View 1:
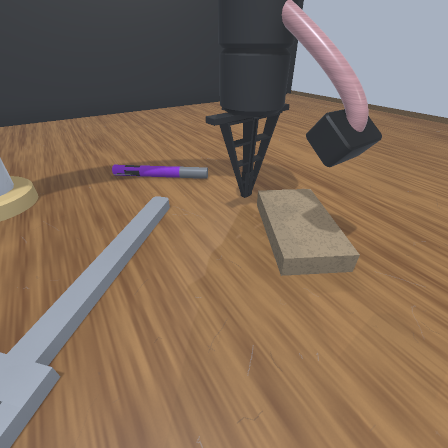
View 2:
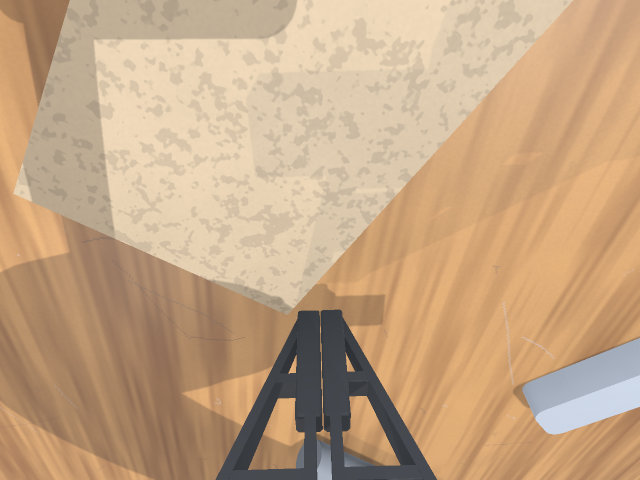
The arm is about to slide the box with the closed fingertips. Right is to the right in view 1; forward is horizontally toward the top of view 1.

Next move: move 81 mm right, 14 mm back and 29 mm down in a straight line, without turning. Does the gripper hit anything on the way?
Yes.
